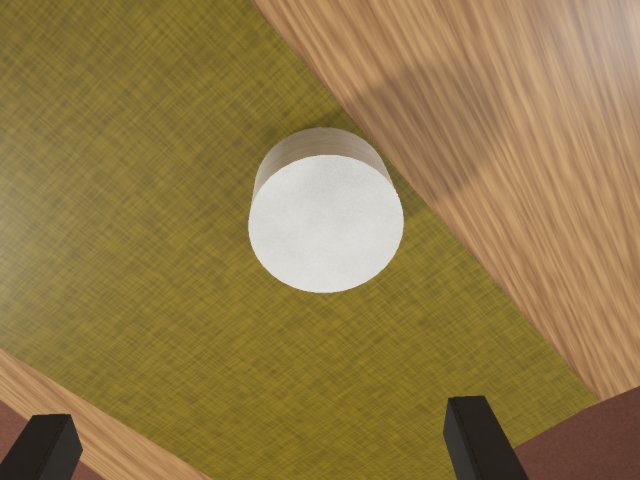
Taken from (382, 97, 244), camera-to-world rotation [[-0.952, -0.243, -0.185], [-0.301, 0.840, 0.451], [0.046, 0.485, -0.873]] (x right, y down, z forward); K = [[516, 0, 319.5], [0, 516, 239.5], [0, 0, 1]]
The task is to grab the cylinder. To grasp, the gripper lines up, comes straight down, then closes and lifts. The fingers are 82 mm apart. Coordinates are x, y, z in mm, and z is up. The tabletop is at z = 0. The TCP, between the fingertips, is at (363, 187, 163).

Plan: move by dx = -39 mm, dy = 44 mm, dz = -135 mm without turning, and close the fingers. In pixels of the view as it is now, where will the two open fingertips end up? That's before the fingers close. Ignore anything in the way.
(248, 286) and (410, 280)

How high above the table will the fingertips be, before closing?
27 mm

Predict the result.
A finger catches its edge, and pushes it aside.

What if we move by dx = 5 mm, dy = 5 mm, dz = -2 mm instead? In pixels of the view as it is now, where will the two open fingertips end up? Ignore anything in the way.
(55, 435) and (412, 419)

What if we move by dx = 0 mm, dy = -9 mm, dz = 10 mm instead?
(62, 443) and (477, 424)

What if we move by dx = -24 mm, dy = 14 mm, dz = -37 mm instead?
(199, 379) and (465, 368)

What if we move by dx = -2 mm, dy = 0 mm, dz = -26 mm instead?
(120, 353) and (425, 341)

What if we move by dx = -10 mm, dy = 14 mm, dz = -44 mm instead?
(159, 352) and (420, 341)
